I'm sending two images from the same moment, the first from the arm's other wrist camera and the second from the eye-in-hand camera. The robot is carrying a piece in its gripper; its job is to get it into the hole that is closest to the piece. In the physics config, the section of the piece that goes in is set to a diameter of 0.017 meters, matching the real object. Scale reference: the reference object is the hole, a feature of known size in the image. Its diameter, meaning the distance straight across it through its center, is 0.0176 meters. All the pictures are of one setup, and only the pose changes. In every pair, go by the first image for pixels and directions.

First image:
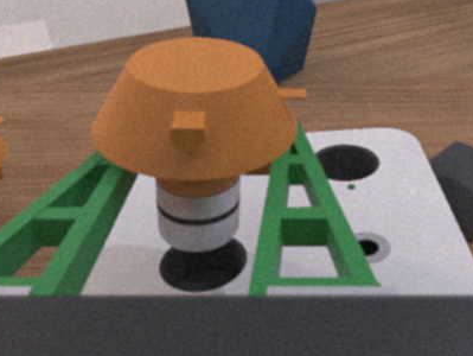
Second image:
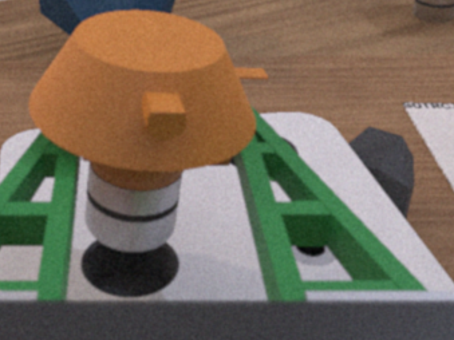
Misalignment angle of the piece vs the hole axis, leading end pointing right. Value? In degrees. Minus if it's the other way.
-5

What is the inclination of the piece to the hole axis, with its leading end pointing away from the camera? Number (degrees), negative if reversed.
2

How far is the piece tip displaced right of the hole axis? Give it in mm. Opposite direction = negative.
0.0
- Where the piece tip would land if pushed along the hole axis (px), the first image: [203, 261]

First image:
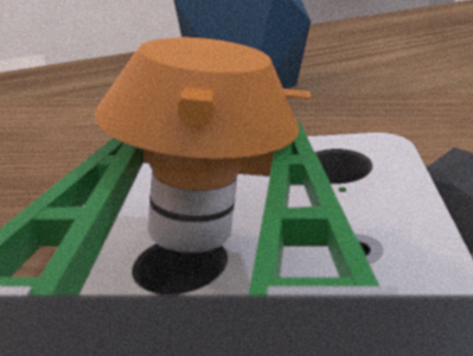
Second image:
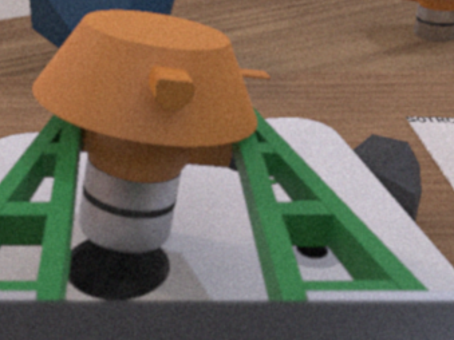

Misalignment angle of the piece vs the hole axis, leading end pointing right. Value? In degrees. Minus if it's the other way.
-10

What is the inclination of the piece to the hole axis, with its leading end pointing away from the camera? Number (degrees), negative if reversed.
-3

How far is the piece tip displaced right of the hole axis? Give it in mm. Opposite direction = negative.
2.6
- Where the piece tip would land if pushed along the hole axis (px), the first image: [191, 248]

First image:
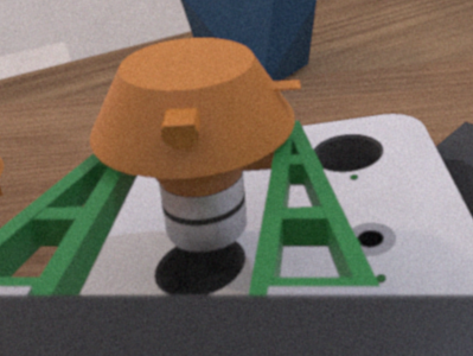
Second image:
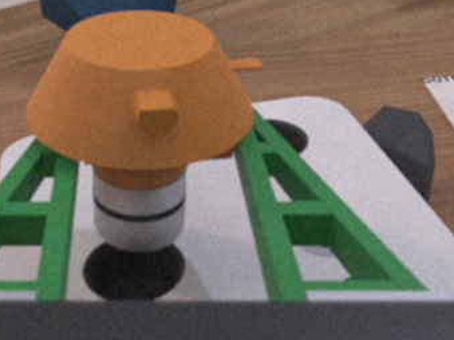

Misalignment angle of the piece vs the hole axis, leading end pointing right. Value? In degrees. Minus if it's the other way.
-5

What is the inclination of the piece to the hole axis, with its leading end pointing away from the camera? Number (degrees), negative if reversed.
2

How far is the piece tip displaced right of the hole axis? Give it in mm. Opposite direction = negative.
3.2
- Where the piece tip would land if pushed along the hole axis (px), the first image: [212, 248]

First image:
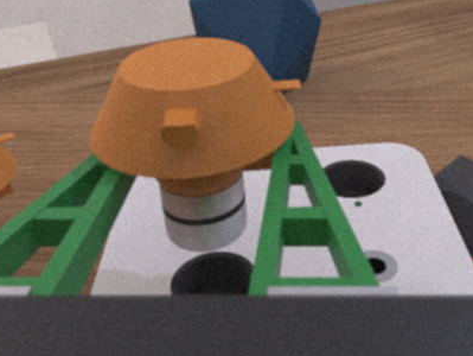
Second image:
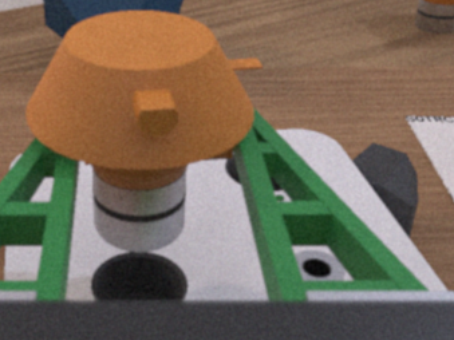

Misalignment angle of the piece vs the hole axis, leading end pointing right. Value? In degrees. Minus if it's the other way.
0

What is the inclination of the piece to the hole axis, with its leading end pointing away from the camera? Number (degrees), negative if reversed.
0

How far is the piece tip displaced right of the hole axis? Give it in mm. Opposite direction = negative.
0.0
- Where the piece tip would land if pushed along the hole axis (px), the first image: [213, 279]

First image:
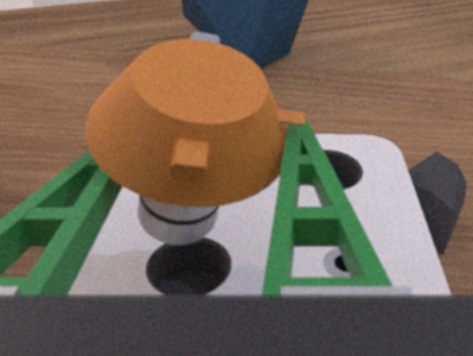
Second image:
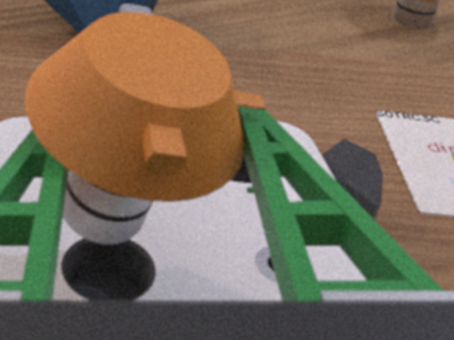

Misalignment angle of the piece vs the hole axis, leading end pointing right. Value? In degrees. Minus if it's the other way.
-8

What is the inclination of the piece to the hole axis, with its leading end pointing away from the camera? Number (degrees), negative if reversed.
9

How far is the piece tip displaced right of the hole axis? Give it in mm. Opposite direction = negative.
-2.2
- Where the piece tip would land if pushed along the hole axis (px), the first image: [179, 259]
